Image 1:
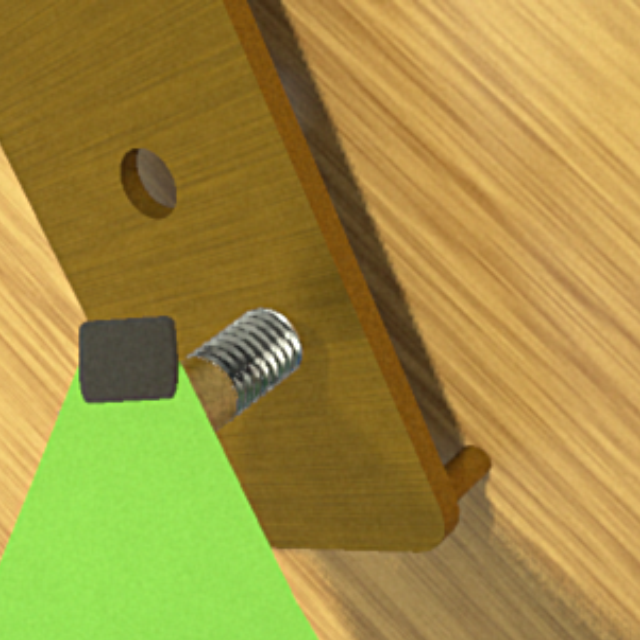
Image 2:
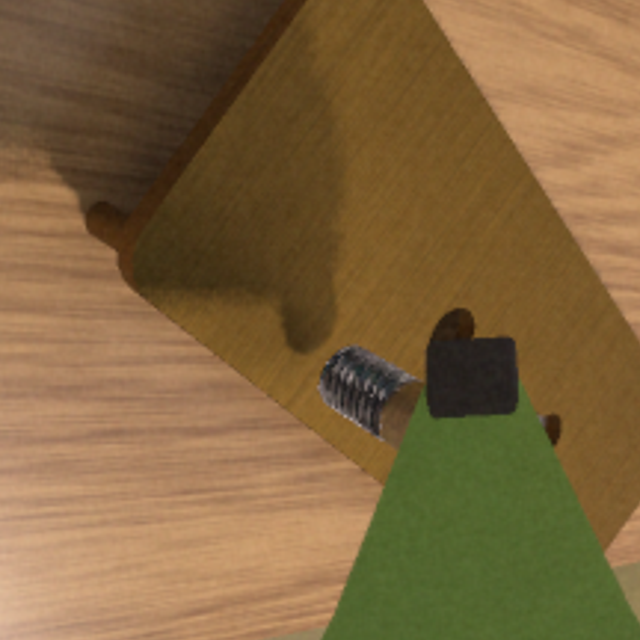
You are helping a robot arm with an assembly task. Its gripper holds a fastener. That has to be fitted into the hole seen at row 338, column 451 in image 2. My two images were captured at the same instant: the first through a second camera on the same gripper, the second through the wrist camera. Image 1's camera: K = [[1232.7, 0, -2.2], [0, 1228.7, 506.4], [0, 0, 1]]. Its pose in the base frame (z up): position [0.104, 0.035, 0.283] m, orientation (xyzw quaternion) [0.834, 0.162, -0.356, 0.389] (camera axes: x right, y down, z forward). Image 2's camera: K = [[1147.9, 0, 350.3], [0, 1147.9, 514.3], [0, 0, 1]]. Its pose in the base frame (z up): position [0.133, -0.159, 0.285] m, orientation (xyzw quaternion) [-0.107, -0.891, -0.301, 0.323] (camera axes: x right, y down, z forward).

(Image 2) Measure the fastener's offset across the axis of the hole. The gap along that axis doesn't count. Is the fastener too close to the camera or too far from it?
Too close
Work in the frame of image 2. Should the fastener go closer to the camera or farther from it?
Farther
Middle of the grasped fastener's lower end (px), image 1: (273, 339)
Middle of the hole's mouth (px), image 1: (147, 184)
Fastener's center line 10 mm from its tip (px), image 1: (224, 376)
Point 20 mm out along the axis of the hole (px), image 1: (47, 246)
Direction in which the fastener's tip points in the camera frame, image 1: [0.72, -0.53, 0.44]
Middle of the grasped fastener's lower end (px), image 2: (343, 375)
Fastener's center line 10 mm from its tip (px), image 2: (389, 403)
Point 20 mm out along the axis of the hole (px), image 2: (542, 386)
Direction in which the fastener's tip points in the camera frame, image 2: [-0.64, -0.47, 0.61]
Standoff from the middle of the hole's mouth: 6.6 mm
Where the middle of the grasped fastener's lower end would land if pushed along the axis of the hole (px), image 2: (315, 357)
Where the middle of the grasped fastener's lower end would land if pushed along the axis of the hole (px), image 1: (304, 316)
